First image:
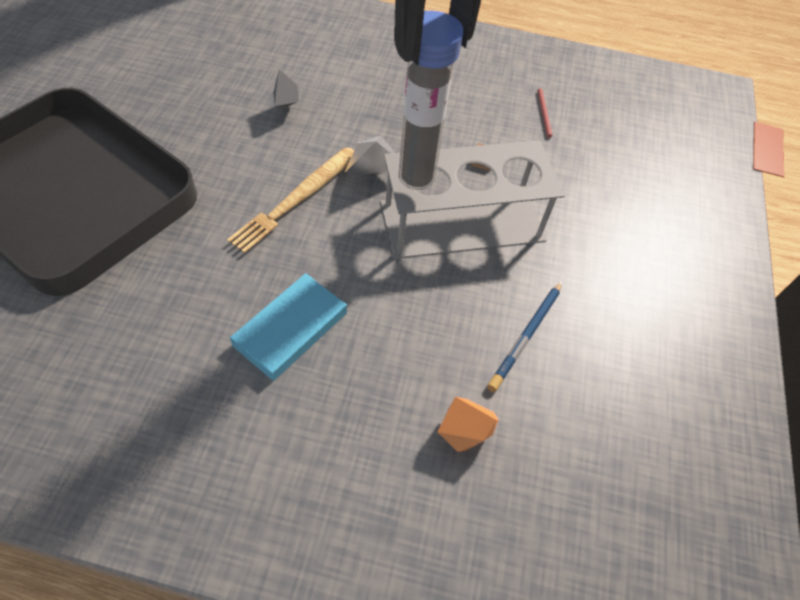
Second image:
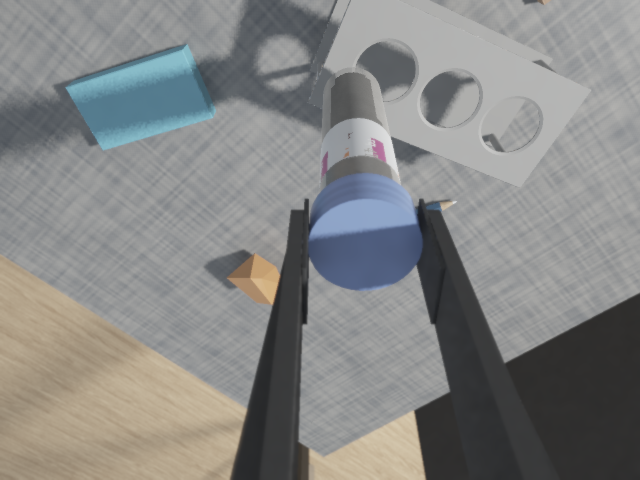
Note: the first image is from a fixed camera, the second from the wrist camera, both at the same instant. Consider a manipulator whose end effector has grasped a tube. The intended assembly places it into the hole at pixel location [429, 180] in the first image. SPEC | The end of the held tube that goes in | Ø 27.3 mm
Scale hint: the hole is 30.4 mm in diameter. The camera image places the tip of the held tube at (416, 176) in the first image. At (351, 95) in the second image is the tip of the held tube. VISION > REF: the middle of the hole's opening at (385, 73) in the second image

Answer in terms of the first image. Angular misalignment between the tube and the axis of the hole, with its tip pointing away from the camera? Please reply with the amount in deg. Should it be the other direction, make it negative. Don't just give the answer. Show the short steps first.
If it were straight, the tube would be seen about 44° from end-on
It's seen about 43° from end-on
Its back end leans 44 - 43 = 1° closer to the camera, so its tip points farther from the camera
Answer: +1

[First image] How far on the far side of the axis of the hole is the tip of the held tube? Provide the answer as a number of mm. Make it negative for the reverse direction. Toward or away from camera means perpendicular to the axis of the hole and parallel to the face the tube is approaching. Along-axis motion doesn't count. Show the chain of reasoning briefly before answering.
The first image: tip at (416, 176), hole at (429, 180)
The second image: tip at (351, 95), hole at (385, 73)
Let g be the gap along the axis, d the offset away from the first image's camera, and s the offset to the right in the first image
s ≈ -9.8 mm
In the first image it looks 1.1 mm out along the axis: 0.7 g + 0.72 d + 0.01 s = 1.1
In the second image it looks -17.9 mm across the axis (right is positive): 0.88 d + 0.48 s = -17.9
Solving: g = 17.1 mm, d = -15.0 mm
Answer: -15.0
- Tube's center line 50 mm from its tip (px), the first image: (423, 124)
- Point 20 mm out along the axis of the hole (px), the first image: (432, 161)
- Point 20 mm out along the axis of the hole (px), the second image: (389, 86)
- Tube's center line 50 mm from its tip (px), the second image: (355, 140)
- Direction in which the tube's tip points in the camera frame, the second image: [0.02, -0.59, 0.81]
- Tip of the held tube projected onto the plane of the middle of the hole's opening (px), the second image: (350, 83)
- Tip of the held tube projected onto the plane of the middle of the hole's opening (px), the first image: (414, 192)

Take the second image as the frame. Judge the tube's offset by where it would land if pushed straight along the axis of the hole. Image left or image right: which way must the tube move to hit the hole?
Image right
